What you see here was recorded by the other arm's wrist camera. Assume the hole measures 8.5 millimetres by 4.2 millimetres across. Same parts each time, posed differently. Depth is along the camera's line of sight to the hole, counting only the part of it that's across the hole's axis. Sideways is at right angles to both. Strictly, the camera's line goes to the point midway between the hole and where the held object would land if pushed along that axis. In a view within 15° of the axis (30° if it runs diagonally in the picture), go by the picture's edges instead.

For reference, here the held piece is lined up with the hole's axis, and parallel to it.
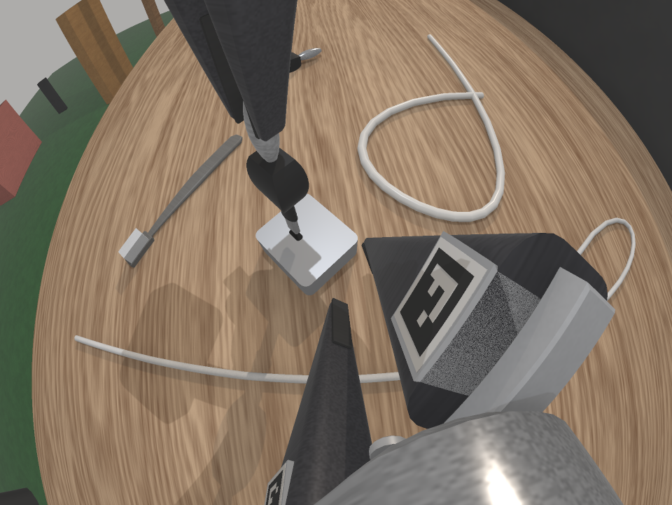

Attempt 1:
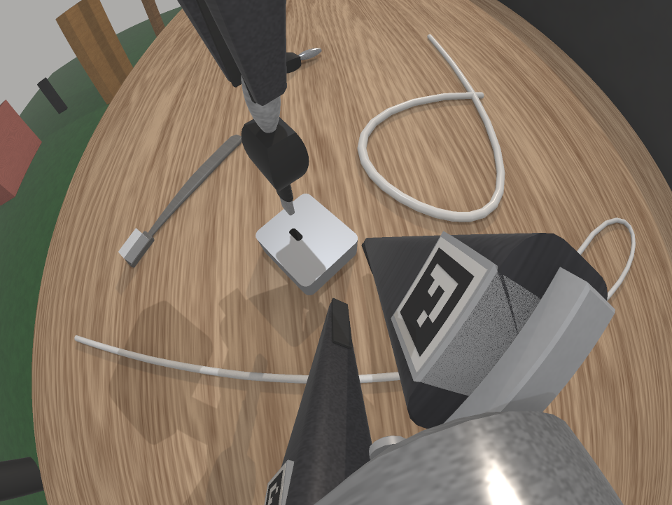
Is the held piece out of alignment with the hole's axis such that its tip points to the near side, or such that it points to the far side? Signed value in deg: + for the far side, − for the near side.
+4
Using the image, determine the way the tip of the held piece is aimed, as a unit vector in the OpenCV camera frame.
[-0.03, 0.35, 0.94]

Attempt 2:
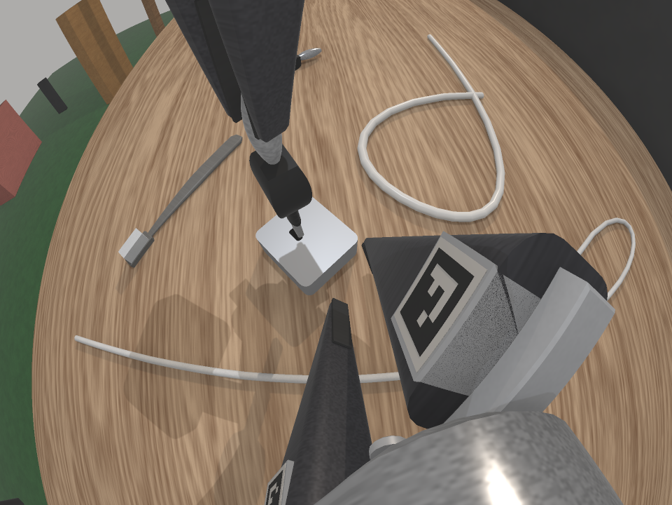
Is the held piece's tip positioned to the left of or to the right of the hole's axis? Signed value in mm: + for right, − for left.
+1.7
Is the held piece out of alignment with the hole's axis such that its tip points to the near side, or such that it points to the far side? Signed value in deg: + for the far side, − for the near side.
+2
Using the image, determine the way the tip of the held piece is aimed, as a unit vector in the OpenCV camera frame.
[0.04, 0.37, 0.93]

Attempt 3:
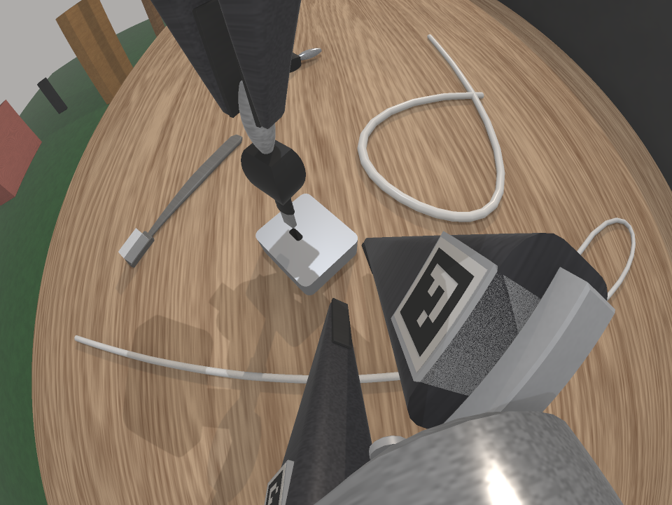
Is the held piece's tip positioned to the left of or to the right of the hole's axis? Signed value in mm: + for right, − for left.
-0.9
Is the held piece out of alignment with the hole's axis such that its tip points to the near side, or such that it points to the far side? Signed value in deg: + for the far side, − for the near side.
0
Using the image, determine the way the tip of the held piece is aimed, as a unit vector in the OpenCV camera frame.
[0.02, 0.40, 0.92]

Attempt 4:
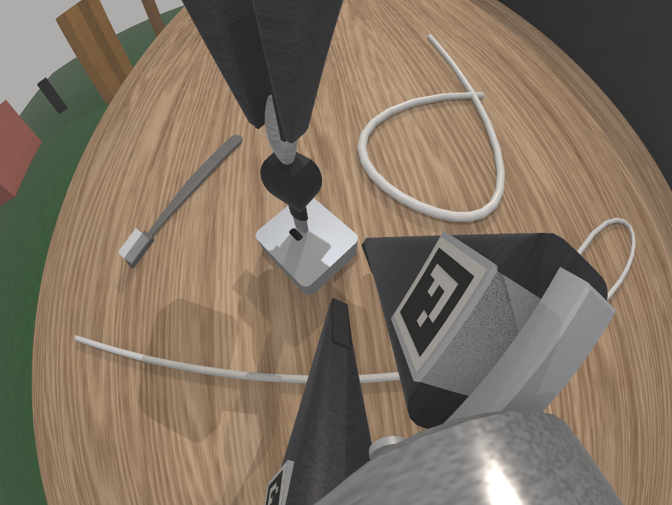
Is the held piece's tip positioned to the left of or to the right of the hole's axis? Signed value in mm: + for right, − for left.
+4.1
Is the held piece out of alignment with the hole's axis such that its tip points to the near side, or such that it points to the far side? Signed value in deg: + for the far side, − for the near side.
+1
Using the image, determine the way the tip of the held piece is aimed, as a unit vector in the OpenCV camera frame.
[0.00, 0.41, 0.91]

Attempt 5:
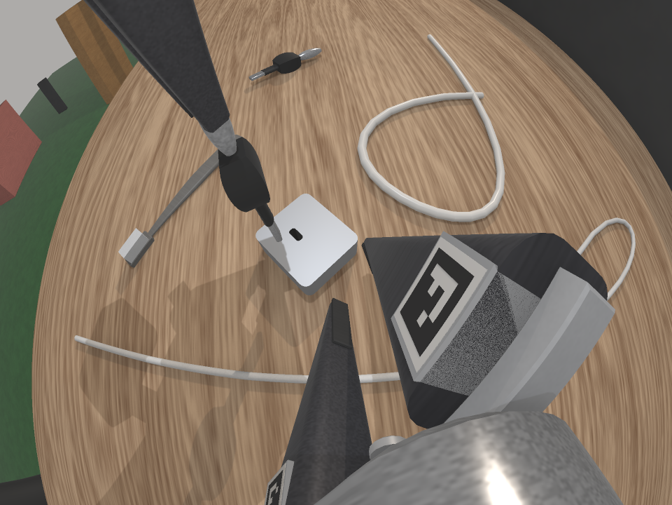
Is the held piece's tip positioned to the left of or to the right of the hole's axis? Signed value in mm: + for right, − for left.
-8.8
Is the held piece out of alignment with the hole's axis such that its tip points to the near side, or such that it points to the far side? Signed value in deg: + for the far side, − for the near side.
-11
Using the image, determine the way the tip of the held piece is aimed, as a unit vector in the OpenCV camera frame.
[0.18, 0.53, 0.83]
